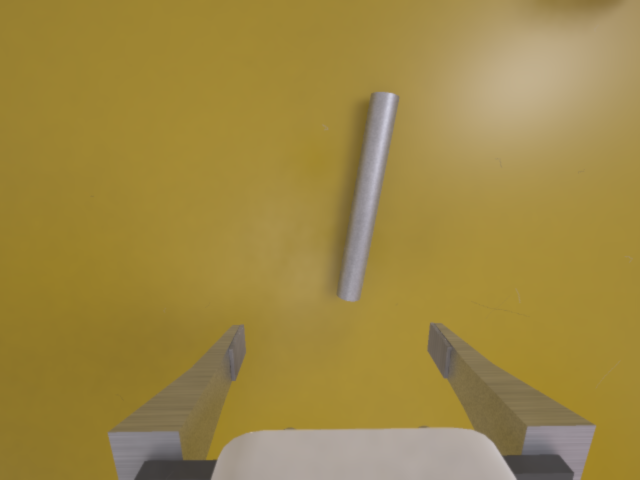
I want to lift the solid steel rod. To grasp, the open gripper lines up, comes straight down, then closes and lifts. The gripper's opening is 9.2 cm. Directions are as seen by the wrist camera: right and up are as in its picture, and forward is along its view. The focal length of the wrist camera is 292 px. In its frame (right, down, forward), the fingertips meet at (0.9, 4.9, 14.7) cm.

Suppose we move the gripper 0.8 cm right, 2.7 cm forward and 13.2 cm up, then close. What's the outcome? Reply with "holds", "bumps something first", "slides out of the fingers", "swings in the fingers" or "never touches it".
holds

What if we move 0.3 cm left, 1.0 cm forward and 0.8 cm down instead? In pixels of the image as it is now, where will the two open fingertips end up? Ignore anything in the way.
(243, 347) and (415, 345)

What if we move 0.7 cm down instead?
(245, 352) and (428, 350)

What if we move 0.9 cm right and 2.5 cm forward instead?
(272, 323) and (428, 322)
